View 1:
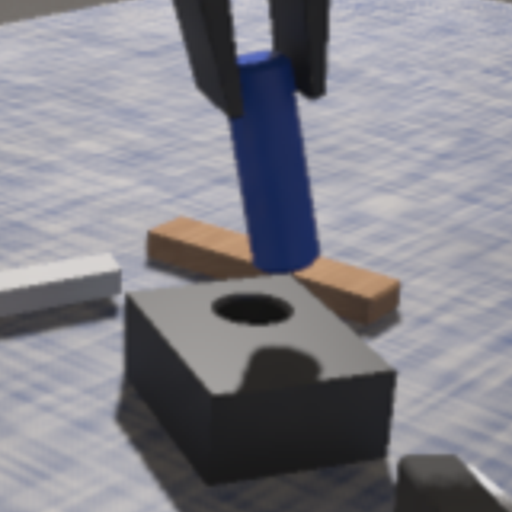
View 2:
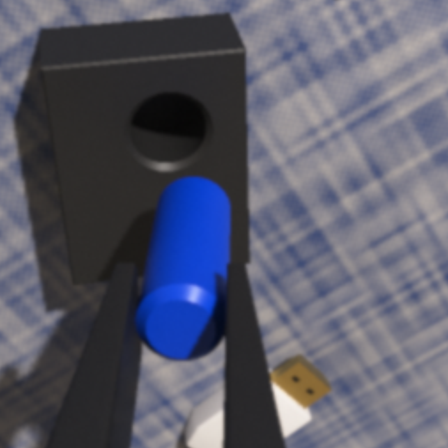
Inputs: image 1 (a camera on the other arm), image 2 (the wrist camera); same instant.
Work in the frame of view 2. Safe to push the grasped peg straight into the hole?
Not yet. Swing the grasped peg's back end 9 degrees right and 9 degrees farther from the camera, pivoting on its leading end. Shift the grasped peg 1.3 mm left and 9.4 mm closer to the camera. Then guide it straight in.
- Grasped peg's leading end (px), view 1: (287, 265)
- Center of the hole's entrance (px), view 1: (252, 308)
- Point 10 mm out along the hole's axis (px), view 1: (255, 261)
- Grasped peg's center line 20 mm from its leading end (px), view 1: (271, 165)
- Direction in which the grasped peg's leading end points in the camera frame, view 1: [0.19, 0.91, 0.36]
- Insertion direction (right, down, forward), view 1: [-0.01, 0.90, 0.43]
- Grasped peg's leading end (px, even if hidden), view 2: (194, 206)
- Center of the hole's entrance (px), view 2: (169, 132)
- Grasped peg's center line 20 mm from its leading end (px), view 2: (188, 259)
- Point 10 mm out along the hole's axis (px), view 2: (175, 158)
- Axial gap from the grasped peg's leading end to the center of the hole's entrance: 12.4 mm
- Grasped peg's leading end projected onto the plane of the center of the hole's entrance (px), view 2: (185, 172)
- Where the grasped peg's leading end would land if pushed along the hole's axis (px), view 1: (283, 325)
